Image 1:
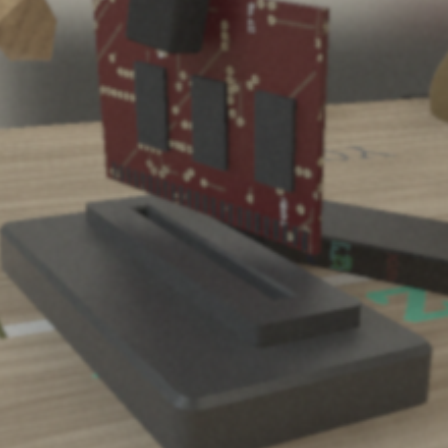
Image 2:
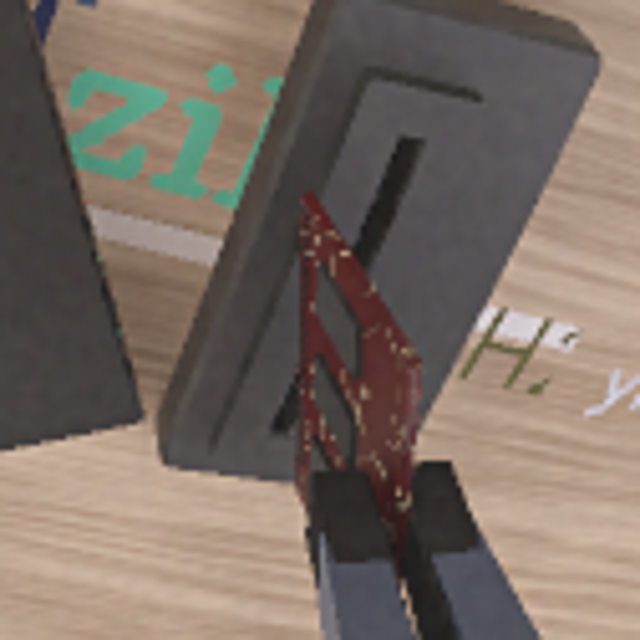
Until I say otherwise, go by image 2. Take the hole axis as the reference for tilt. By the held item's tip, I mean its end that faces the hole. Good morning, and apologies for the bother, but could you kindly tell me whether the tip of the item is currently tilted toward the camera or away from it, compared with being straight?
Away

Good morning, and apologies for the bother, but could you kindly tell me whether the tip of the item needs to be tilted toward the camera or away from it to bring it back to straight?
Toward

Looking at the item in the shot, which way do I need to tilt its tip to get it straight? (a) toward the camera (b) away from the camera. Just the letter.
a

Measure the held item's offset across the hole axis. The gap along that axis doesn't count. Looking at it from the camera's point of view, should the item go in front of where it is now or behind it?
front

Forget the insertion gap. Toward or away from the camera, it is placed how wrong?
Too far away from the camera

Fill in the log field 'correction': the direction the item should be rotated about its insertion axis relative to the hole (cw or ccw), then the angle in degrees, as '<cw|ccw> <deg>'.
cw 18.4

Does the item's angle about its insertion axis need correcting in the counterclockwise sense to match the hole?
No.

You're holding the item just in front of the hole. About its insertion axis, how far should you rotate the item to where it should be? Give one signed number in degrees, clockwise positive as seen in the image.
+18.4°

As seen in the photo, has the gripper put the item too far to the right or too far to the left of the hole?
It has put it too far to the left.

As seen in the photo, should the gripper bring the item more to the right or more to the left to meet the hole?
It should bring it more to the right.

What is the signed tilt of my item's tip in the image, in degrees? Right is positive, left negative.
-7.2°

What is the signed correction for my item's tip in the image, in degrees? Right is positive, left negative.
7.2°

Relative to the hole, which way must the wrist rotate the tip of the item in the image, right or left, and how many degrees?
Right, 7.2 degrees
